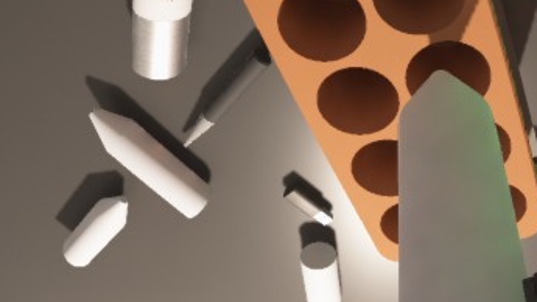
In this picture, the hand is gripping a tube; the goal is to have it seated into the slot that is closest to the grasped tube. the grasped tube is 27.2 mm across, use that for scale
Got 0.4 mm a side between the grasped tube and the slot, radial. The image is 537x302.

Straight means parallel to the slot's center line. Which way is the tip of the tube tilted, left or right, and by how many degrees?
Left, 2 degrees
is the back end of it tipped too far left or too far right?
right
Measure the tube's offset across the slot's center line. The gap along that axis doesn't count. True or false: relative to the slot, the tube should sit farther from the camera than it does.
True
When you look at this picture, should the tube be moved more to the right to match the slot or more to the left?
right
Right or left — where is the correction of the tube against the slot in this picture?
Right
